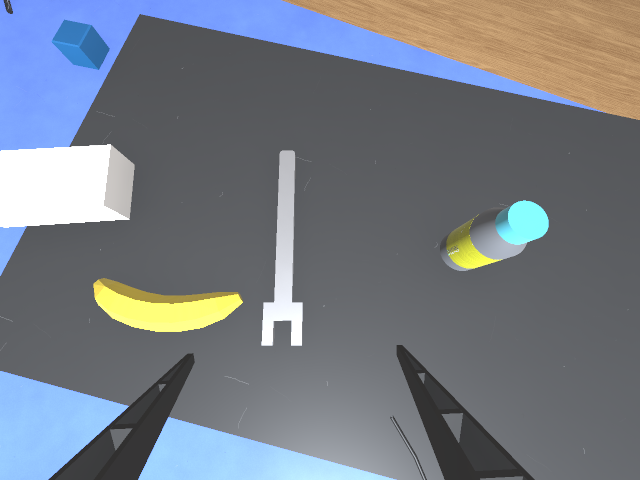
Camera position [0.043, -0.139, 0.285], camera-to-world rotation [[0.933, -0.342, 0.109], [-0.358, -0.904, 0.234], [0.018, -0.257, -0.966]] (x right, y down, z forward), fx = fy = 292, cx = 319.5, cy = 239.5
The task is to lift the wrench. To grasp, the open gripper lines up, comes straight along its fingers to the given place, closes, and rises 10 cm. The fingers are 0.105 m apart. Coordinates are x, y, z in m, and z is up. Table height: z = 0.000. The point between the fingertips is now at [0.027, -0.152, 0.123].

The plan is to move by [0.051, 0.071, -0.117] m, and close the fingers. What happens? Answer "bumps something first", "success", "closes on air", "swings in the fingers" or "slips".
success

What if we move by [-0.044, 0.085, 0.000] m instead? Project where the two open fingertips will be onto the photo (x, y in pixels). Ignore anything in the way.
[79, 237] and [266, 232]

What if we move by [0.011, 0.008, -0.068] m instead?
[241, 330] and [380, 324]
